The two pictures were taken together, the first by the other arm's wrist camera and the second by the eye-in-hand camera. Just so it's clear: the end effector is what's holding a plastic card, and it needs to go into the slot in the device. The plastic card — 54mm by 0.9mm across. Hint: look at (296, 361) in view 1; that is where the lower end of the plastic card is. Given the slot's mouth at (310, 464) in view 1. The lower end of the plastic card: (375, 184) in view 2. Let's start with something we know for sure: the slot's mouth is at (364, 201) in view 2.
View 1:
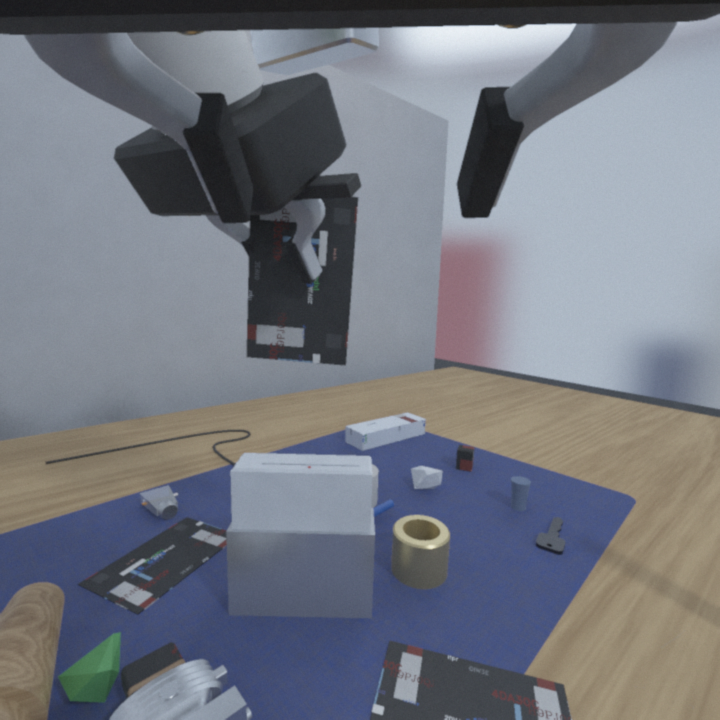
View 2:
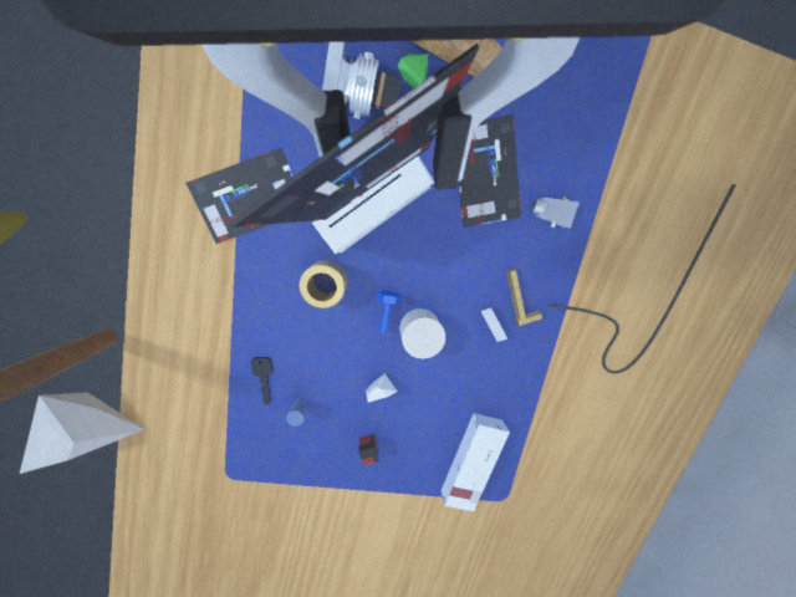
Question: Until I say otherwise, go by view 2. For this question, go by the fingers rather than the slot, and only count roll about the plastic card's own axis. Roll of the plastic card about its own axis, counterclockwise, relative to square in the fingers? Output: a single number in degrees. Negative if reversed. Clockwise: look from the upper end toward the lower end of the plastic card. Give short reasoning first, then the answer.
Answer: Across its lower end, its midline runs from (328, 217) to (425, 150)
Square in the fingers, that would run from (317, 185) to (433, 183)
So it's rolled about 32° counterclockwise
So: +32

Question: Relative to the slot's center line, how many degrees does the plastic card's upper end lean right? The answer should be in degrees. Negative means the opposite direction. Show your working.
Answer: Lower end at (375, 184)
50 mm back along its center line: (365, 168)
If it were straight, that would be at (375, 168)
The difference has a component of 10.6 px left
At about 3.49 px/mm, that's 10.6 / 3.49 = 3.0 mm
Its upper end leans asin(3.0 / 50) = 3° that way, so its lower end points right
So: -3

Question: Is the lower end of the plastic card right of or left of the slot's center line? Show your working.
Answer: Lower end at (375, 184), slot at (364, 201)
Gap along the axis ≈ 58.8 mm
Pushed straight in, it lands at (375, 193)
Its miss has a component of 10.7 px right
Scale that way ≈ 1.62 px/mm
Offset = 10.7 / 1.62 = 6.6 mm
So: right

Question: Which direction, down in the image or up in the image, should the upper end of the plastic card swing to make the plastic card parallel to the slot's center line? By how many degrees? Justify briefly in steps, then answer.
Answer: Lower end at (375, 184)
50 mm back along its center line: (365, 168)
If it were straight, that would be at (375, 168)
The difference has a component of 0.3 px down in the image
At about 3.72 px/mm, that's 0.3 / 3.72 = 0.1 mm
Its upper end leans asin(0.1 / 50) = 0° that way
So: 0°

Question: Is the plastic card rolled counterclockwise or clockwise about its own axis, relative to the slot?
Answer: clockwise

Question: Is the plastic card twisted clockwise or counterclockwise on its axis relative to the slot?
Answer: clockwise

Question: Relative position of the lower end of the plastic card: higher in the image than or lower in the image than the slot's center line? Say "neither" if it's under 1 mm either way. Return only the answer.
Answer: higher

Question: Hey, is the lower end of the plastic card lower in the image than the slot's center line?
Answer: no
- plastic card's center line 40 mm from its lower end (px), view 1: (299, 286)
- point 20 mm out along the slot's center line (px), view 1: (310, 430)
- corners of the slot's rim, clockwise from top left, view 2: (329, 225), (399, 173), (401, 176), (330, 227)
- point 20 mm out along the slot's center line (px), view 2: (363, 199)
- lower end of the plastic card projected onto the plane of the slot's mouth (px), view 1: (296, 464)
